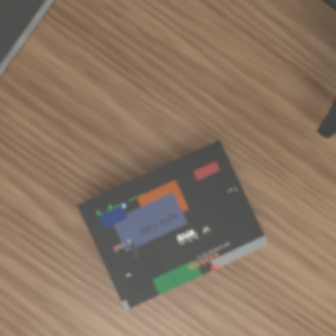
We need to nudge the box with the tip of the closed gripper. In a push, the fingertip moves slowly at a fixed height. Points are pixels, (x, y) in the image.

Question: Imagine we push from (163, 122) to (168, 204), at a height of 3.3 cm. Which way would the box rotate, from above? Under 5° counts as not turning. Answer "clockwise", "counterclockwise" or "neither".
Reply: neither

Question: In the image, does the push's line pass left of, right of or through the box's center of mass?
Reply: Through it

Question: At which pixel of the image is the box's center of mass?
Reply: (170, 226)

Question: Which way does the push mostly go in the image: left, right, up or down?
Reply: down
